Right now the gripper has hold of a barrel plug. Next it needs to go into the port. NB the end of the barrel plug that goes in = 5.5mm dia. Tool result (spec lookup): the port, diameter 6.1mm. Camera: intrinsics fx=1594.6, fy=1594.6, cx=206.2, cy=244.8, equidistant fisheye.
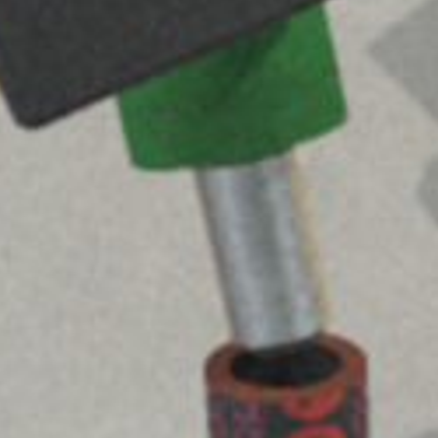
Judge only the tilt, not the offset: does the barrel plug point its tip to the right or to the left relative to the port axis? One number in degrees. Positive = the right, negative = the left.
9
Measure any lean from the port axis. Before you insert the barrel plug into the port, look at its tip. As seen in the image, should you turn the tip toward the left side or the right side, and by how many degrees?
The left side, 9 degrees
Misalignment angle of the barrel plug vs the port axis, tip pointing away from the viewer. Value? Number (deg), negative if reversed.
-7
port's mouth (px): (285,364)
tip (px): (284,341)
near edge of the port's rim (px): (286,390)
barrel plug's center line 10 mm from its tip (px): (243,158)
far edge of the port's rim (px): (284,340)
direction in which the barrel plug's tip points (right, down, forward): [0.22, 0.95, 0.23]
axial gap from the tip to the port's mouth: 1.3 mm
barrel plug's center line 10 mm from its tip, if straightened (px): (275,160)
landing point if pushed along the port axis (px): (285,364)
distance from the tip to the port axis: 0.0 mm
